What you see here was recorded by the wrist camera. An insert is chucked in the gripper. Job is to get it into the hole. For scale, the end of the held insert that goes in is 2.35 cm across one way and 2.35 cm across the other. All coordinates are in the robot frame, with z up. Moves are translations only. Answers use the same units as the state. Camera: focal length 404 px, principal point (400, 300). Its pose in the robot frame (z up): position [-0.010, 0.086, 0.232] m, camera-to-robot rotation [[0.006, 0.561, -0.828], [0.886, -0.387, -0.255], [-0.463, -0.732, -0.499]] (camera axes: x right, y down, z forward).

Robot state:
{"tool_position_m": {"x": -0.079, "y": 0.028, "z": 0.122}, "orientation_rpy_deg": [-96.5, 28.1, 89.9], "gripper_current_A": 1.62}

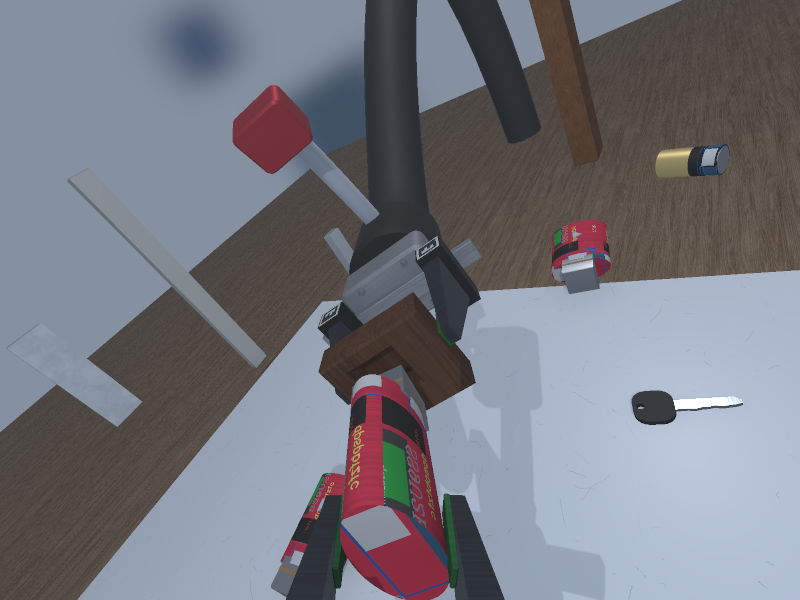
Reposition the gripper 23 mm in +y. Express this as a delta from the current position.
{"x": 0.000, "y": 0.023, "z": 0.000}

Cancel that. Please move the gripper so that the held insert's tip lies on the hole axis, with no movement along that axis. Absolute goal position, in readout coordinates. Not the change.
{"x": -0.079, "y": 0.025, "z": 0.120}
